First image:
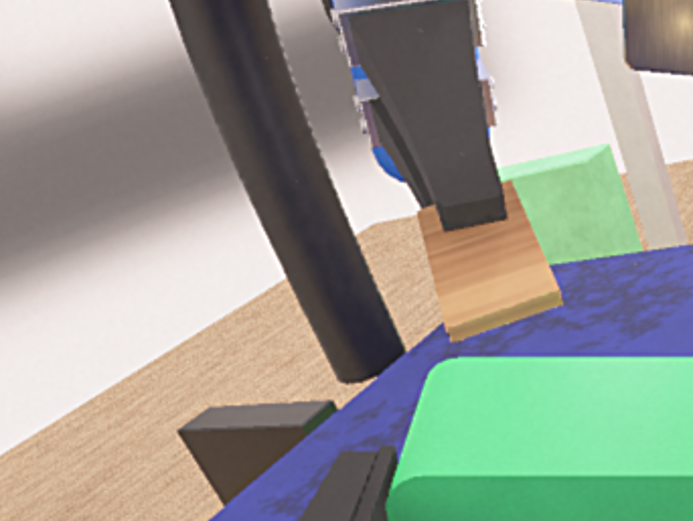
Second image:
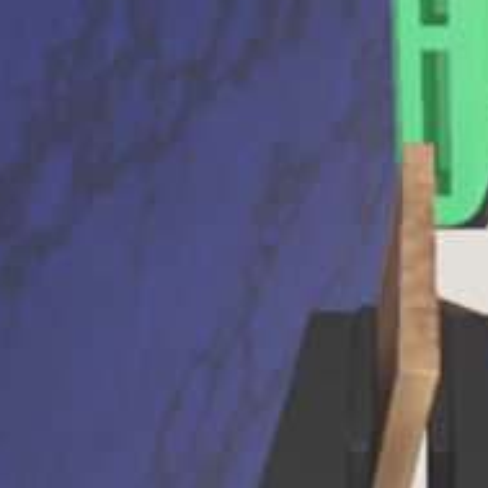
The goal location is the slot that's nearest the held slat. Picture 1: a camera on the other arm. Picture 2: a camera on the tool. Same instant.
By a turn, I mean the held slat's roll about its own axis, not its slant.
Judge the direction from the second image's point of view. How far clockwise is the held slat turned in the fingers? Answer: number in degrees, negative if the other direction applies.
+8
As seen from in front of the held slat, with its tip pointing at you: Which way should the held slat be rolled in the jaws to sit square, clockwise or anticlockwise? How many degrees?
clockwise, 8°
